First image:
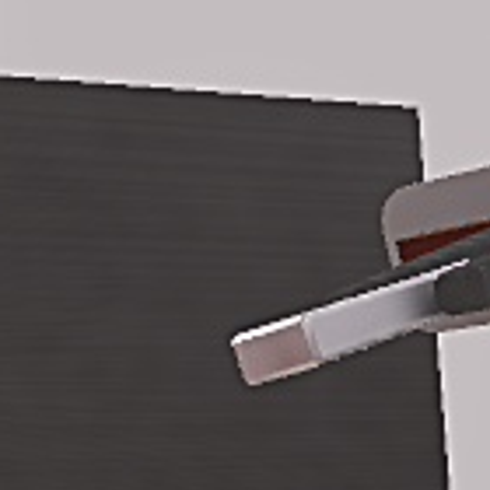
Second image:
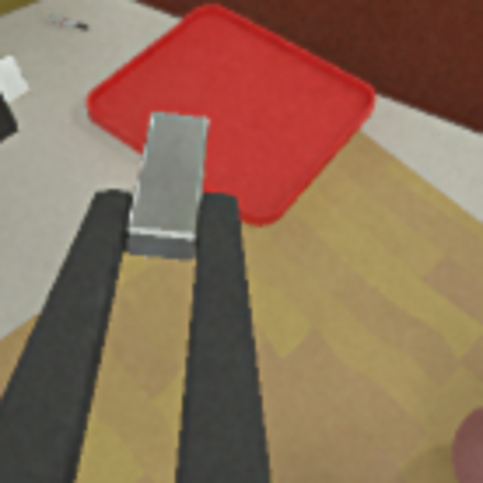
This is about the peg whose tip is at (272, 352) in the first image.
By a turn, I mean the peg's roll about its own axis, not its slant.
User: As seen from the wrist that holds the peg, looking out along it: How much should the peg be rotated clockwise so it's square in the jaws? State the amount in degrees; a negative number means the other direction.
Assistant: -6.0

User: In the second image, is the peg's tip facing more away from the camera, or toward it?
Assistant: away

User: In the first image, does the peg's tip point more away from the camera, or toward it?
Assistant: toward
